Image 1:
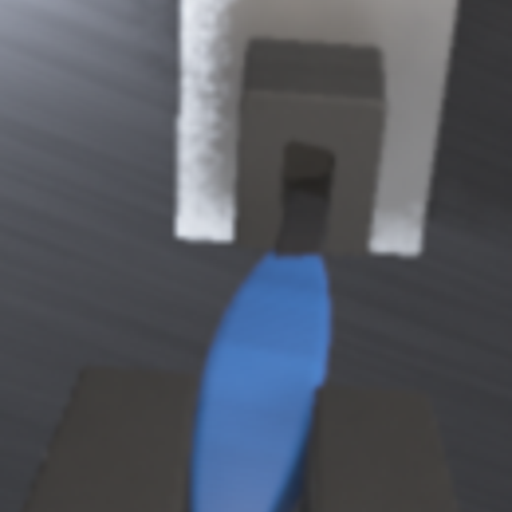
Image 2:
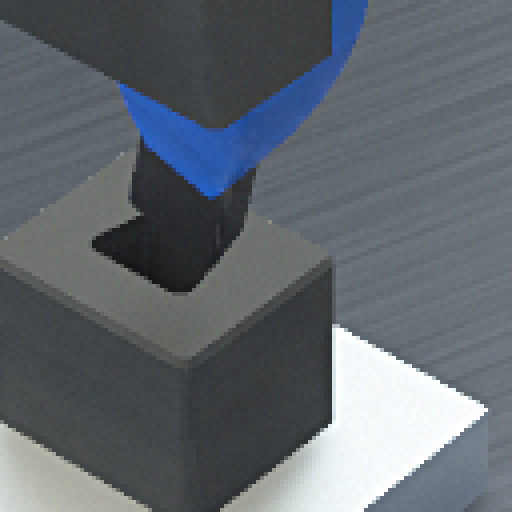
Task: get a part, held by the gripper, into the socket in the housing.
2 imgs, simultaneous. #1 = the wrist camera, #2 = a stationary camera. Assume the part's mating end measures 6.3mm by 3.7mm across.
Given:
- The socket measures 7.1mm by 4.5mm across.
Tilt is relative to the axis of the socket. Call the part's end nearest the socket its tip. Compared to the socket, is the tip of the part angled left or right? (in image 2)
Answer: Left.

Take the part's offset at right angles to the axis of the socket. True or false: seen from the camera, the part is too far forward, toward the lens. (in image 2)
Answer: True

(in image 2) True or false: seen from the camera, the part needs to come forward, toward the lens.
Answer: False

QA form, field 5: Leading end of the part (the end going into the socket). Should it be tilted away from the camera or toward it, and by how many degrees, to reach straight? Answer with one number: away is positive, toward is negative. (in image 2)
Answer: -18°

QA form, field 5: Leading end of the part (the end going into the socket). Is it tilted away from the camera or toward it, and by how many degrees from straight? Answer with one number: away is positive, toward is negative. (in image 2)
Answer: 18°

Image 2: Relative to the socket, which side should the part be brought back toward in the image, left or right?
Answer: Left
